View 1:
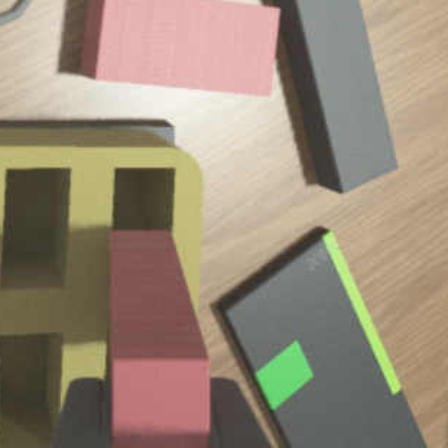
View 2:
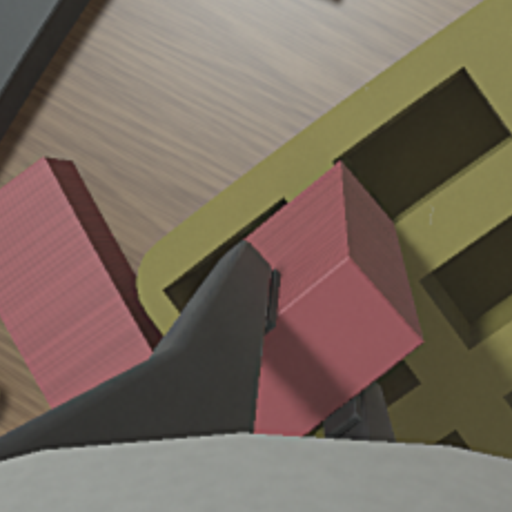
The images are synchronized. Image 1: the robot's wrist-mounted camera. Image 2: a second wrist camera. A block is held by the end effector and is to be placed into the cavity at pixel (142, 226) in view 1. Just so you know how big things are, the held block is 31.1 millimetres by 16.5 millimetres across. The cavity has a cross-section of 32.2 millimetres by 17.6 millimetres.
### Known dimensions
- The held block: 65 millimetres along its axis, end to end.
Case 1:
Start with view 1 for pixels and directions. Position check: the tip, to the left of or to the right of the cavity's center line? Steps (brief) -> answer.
Tip at [140, 288], cavity at [142, 226]
Gap along the axis ≈ 4.4 mm
Pushed straight in, it lands at [136, 281]
Its miss has a component of 6.3 px to the left
Scale that way ≈ 3.51 px/mm
Offset = 6.3 / 3.51 = 1.8 mm
=> left

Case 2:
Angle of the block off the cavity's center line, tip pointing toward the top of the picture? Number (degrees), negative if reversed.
0

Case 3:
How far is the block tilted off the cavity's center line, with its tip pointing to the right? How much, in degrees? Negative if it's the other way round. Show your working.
Tip at [140, 288]
50 mm back along its center line: [153, 398]
If it were straight, that would be at [206, 393]
The difference has a component of 51.7 px to the left
At about 4.98 px/mm, that's 51.7 / 4.98 = 10.4 mm
Its rear end leans asin(10.4 / 50) = 12° that way, so its tip points to the right
=> 12

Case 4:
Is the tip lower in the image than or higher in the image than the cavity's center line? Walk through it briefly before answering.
Tip at [140, 288], cavity at [142, 226]
Gap along the axis ≈ 4.4 mm
Pushed straight in, it lands at [136, 281]
Its miss has a component of 54.9 px toward the bottom of the picture
Scale that way ≈ 3.62 px/mm
Offset = 54.9 / 3.62 = 15.2 mm
=> lower

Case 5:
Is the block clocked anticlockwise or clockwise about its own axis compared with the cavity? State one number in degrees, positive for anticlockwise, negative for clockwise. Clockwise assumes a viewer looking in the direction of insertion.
3

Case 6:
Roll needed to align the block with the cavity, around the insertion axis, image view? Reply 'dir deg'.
cw 3
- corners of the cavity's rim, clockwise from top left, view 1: [114, 167], [175, 167], [170, 283], [108, 286]
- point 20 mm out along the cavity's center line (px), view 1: [163, 251]
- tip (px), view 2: [306, 241]
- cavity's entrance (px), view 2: [247, 278]
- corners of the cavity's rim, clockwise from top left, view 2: [162, 290], [283, 196], [335, 267], [212, 358]
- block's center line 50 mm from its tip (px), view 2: [302, 330]
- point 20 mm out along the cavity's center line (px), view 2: [225, 295]
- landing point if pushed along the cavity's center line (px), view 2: [309, 239]
